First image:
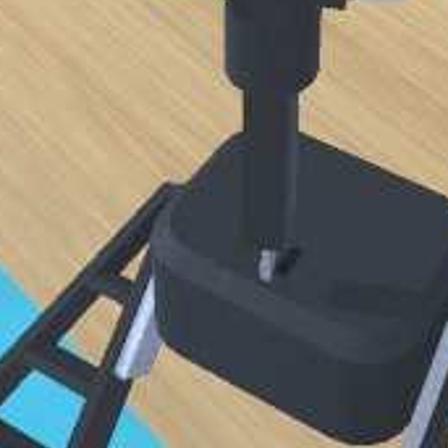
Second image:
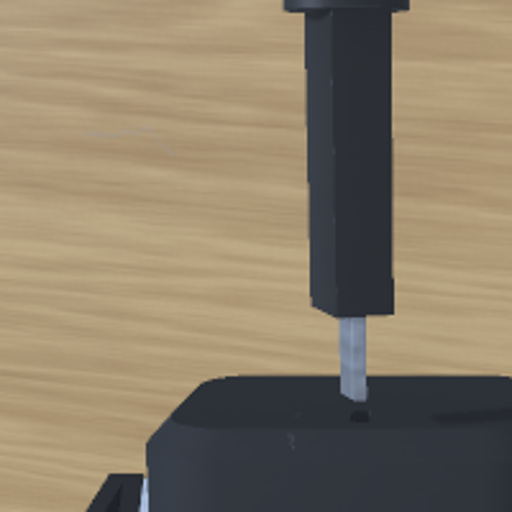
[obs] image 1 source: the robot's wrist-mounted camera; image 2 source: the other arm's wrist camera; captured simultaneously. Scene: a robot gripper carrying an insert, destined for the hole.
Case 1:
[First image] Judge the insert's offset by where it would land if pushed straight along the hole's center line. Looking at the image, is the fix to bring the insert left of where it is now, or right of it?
The fix is to bring it right.
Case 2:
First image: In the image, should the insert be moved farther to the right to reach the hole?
Yes
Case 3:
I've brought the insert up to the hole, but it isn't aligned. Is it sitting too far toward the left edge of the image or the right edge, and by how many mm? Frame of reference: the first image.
The left edge, 2.2 mm
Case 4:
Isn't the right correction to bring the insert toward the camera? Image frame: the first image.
No
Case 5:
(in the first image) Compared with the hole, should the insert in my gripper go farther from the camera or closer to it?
It should go farther from the camera.
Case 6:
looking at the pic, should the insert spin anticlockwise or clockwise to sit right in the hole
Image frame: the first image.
clockwise
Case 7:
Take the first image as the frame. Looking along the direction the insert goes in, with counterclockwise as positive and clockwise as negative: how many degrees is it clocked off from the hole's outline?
22°
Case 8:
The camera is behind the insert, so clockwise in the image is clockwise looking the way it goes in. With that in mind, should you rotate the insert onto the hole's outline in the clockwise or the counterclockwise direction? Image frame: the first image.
Rotate it in the clockwise direction.
